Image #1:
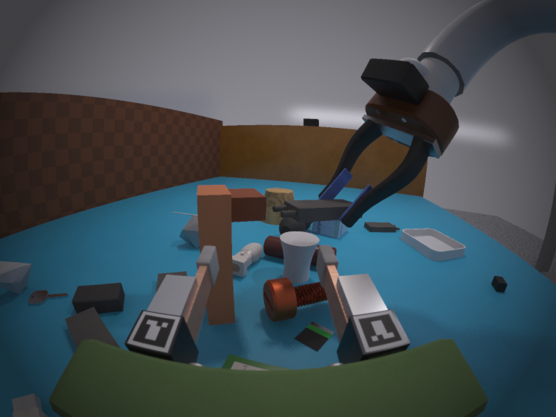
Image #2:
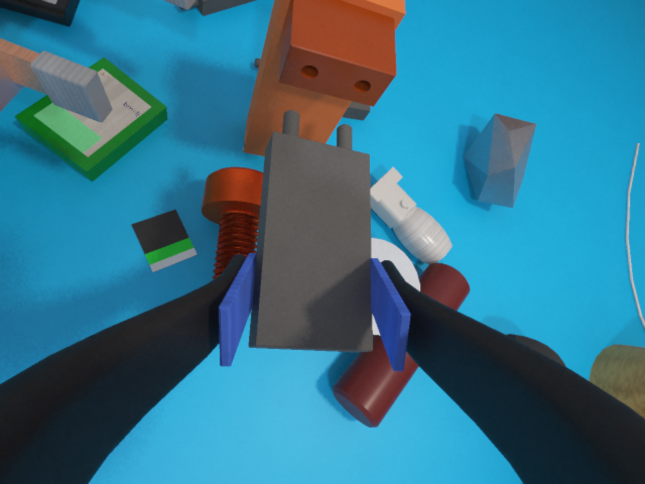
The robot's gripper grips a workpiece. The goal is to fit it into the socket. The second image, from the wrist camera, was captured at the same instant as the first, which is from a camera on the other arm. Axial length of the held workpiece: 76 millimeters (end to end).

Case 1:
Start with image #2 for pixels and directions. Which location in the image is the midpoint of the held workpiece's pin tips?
[318, 121]
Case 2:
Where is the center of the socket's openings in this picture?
[336, 79]
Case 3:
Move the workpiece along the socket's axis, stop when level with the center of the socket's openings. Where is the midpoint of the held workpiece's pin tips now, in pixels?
[319, 88]
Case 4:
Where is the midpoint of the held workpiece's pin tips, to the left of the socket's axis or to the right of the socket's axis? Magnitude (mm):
Left, 6 mm
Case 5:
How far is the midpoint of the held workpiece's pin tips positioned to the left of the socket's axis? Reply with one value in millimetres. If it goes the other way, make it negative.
6
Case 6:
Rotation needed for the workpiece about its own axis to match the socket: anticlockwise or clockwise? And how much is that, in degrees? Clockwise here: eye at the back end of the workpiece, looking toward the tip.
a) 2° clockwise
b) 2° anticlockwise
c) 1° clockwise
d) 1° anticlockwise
b
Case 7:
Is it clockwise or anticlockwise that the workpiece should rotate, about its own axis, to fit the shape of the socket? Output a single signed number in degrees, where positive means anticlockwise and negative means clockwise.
2
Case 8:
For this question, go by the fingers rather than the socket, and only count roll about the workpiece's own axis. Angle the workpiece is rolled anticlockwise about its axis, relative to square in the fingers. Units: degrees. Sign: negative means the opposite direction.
-18
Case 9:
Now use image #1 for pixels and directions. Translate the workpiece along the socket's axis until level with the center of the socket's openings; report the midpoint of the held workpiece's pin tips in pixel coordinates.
[260, 212]
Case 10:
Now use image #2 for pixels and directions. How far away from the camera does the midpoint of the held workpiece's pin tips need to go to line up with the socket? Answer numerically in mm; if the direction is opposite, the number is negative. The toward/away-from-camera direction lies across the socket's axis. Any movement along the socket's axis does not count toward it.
-5
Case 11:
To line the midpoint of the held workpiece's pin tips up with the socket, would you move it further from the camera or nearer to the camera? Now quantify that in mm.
Nearer, 5 mm
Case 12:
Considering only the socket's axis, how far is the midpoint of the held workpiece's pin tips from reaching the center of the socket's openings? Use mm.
14 mm
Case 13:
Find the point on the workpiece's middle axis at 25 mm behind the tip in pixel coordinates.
[316, 186]
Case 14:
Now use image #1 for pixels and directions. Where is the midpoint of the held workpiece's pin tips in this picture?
[277, 211]
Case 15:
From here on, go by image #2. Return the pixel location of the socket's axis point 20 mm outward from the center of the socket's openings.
[335, 128]
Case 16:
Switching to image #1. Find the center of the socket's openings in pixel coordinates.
[259, 203]
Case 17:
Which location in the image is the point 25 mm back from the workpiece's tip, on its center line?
[304, 210]
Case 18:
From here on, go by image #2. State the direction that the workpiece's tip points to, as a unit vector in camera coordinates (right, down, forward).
[0.03, -0.95, 0.32]
